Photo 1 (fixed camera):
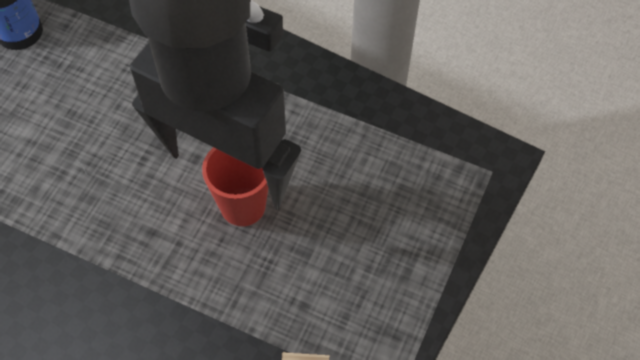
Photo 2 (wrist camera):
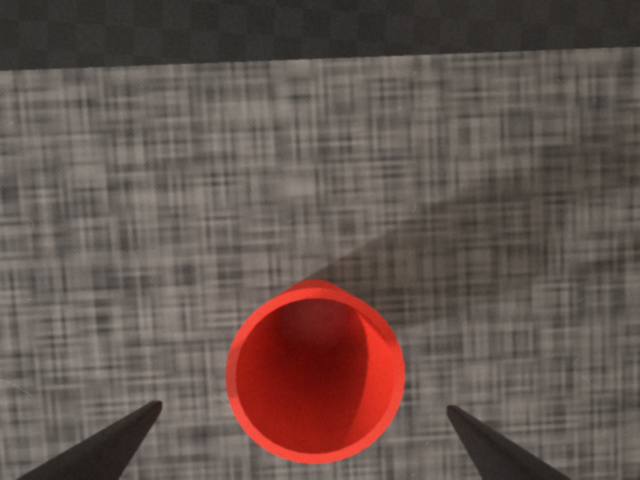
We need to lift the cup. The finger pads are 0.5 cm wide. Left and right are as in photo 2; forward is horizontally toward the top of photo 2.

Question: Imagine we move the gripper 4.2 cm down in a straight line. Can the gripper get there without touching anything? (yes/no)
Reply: yes
